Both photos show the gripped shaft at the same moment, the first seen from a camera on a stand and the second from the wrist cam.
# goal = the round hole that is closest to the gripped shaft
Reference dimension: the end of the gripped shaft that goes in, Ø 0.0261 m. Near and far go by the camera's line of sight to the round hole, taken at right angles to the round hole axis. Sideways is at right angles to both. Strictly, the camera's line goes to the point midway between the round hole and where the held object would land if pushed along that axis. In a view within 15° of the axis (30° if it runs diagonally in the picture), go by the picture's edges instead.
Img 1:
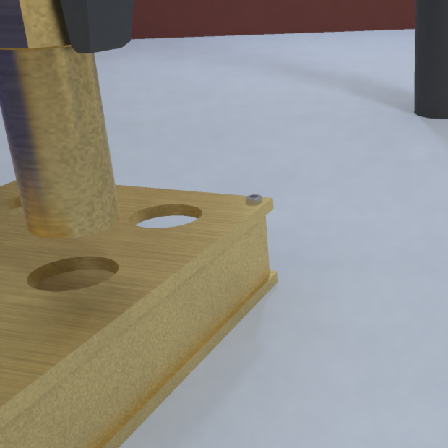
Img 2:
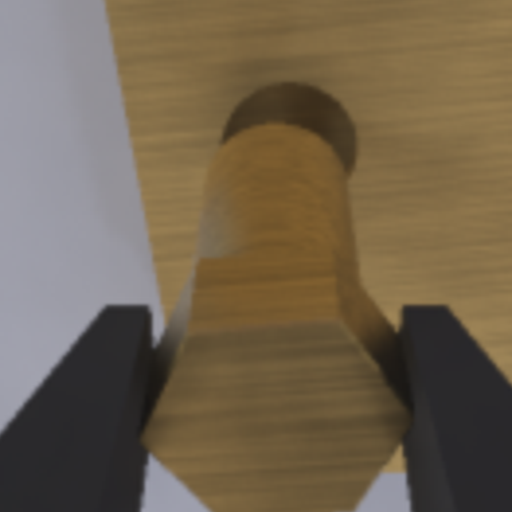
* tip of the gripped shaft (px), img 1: [74, 222]
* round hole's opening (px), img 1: [73, 272]
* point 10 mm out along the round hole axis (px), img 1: [67, 242]
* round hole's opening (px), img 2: [289, 149]
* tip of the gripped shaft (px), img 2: [275, 192]
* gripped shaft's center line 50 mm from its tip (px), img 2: [275, 344]
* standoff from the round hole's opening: 1.60 cm
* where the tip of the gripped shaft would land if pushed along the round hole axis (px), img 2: [275, 157]
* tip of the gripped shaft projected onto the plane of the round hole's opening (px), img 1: [83, 272]
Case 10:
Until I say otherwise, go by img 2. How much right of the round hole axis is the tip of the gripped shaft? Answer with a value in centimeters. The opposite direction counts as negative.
-0.26
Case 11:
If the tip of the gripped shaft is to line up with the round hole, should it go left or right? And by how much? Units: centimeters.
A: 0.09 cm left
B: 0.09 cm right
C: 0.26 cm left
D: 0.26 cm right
D
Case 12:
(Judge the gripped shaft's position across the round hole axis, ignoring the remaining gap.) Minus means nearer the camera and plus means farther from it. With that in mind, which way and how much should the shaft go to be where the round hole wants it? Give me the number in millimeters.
-1.5 mm
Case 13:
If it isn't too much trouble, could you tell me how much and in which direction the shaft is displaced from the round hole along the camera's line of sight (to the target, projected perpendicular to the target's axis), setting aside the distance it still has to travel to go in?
1.5 mm away from the camera
